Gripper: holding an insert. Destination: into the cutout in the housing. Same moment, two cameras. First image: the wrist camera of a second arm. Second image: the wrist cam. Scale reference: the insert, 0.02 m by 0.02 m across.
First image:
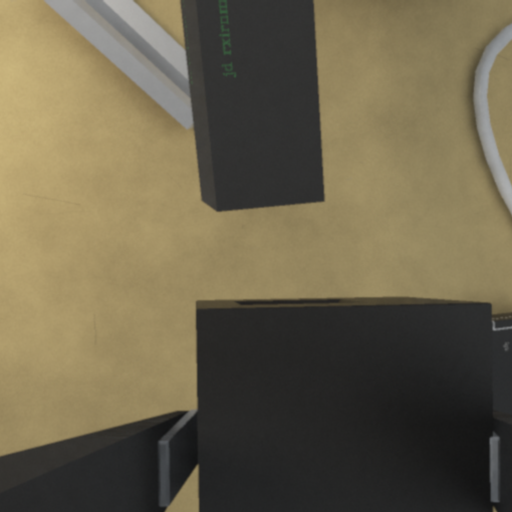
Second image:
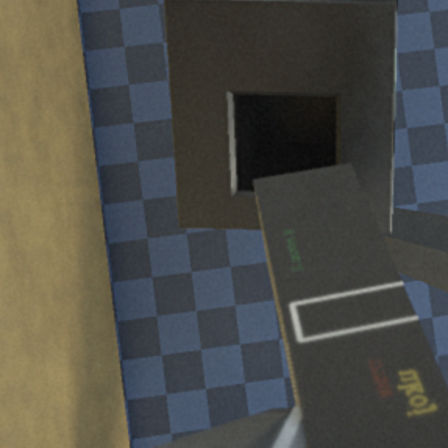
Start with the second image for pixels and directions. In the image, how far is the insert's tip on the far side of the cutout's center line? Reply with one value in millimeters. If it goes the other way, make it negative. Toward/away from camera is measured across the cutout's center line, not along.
5.6
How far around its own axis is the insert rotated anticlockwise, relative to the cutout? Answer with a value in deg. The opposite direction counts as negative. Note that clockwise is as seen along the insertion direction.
6.6
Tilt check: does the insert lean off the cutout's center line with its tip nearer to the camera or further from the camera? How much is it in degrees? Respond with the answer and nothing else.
Nearer, 1.2°
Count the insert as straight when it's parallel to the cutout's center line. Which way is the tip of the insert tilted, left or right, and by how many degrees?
Left, 14.4 degrees
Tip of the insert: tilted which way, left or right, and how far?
14.4° to the left
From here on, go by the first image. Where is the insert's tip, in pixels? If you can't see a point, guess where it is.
[260, 201]
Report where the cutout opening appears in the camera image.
[296, 301]
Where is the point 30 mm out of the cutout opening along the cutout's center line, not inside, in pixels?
[294, 158]
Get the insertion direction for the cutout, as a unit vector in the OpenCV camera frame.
[0.01, 1.00, 0.01]
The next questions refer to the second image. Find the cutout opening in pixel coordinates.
[285, 146]
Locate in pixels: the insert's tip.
[308, 214]
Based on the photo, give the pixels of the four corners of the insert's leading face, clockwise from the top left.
[253, 179], [351, 163], [360, 247], [267, 264]
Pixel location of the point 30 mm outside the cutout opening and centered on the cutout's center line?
[266, 194]
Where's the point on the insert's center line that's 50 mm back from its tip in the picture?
[352, 356]
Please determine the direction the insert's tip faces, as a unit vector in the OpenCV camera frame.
[-0.22, -0.45, 0.87]
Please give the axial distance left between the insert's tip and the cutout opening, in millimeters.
20.0 mm
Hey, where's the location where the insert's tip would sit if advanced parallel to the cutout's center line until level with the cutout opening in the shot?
[317, 181]
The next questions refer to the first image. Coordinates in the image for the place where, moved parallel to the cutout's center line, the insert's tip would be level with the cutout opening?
[261, 303]
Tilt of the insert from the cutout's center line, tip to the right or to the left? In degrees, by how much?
Right, 3.5°
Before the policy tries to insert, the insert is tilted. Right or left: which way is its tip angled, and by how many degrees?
Right, 3.5 degrees
